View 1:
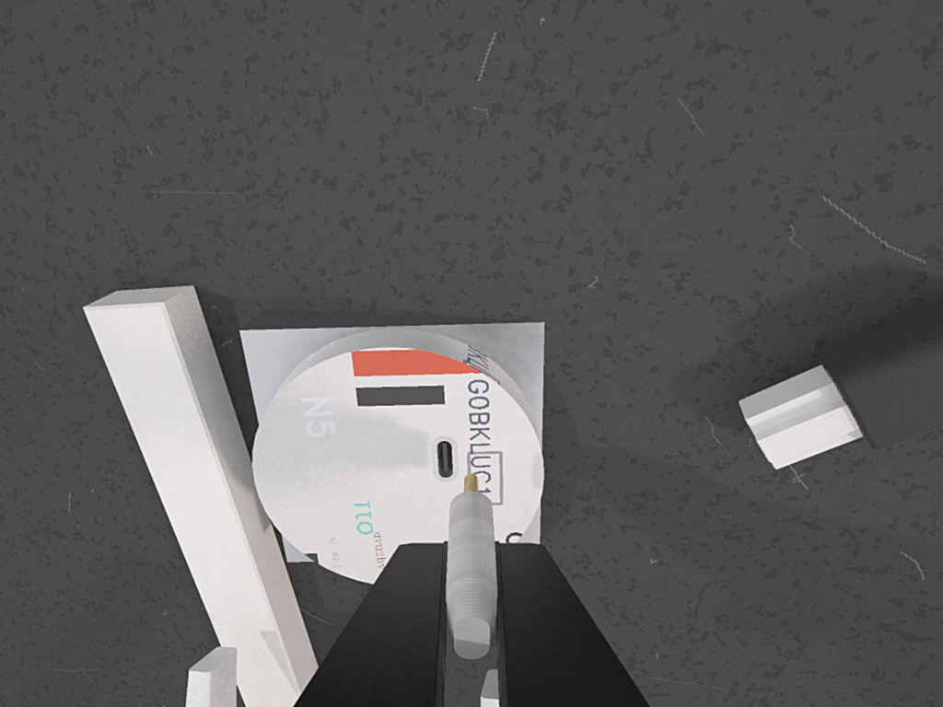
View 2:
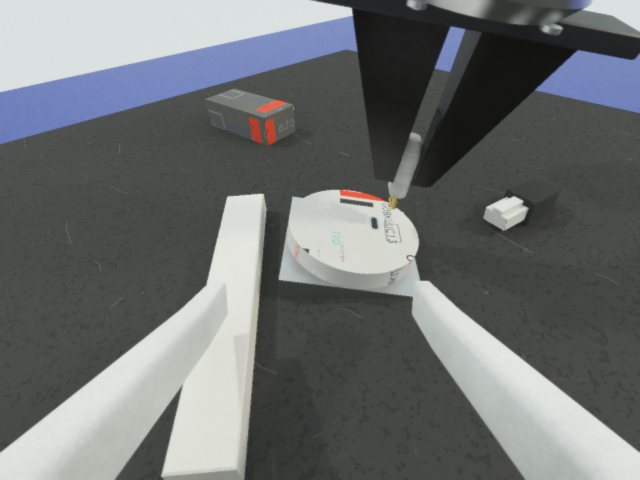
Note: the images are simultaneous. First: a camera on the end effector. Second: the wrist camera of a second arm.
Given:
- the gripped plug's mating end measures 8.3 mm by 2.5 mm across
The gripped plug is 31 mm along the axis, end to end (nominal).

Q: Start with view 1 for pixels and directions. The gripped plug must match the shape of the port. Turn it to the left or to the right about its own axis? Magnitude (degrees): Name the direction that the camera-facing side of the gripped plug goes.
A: Left, 2°
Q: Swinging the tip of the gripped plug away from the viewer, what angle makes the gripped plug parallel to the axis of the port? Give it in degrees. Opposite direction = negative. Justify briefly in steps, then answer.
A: If it were straight, the gripped plug would be seen about 38° from end-on
It's seen about 38° from end-on
Its back end leans 38 - 38 = 0°
Answer: 0
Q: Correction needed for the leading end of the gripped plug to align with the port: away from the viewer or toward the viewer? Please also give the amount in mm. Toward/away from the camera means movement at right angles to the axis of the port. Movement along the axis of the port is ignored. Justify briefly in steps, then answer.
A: View 1: tip at (471, 492), port at (445, 459)
View 2: tip at (391, 204), port at (374, 223)
Let g be the gap along the axis, d the offset away from view 1's camera, and s the offset to the right in view 1
s ≈ 5.1 mm
In view 1 it looks 5.4 mm out along the axis: 0.57 g + 0.82 d - 0.03 s = 5.4
In view 2 it looks 9.9 mm out along the axis: 0.82 g - 0.57 d + 0.1 s = 9.9
Solving: g = 10.9 mm, d = -0.8 mm
Answer: Away, 0.8 mm
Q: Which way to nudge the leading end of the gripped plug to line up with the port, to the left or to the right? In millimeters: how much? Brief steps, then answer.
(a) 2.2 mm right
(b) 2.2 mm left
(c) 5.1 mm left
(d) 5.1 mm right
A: Tip at (471, 492), port at (445, 459)
Gap along the axis ≈ 10.9 mm
Pushed straight in, it lands at (471, 456)
Its miss has a component of 26.0 px to the right
Scale that way ≈ 5.14 px/mm
Offset = 26.0 / 5.14 = 5.1 mm
Answer: c
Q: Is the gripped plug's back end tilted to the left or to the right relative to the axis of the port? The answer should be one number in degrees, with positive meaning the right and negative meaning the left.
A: 0
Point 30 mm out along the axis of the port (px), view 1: (436, 574)
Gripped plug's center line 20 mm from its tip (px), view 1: (471, 575)
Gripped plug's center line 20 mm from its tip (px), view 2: (405, 163)
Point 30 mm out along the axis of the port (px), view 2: (392, 164)
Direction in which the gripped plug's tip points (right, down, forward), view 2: [-0.15, 0.75, 0.64]
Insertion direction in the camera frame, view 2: [-0.14, 0.75, 0.64]
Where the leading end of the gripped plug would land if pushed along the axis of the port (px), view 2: (385, 224)
